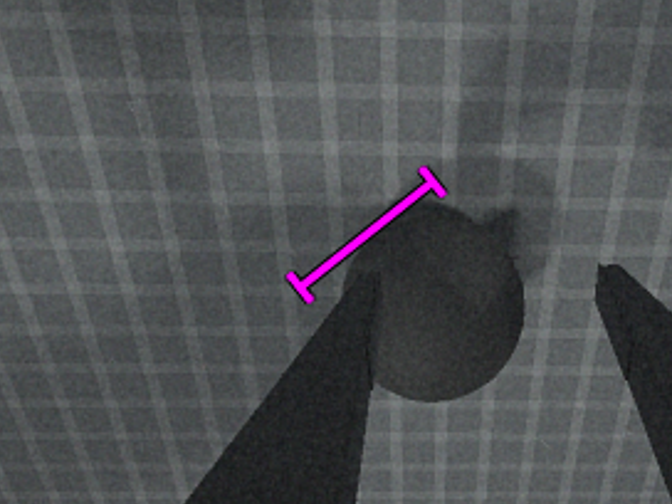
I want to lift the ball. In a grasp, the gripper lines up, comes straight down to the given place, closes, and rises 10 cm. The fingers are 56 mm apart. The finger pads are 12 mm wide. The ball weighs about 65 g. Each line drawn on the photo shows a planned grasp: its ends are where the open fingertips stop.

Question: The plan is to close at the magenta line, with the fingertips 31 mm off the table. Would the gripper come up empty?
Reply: Yes
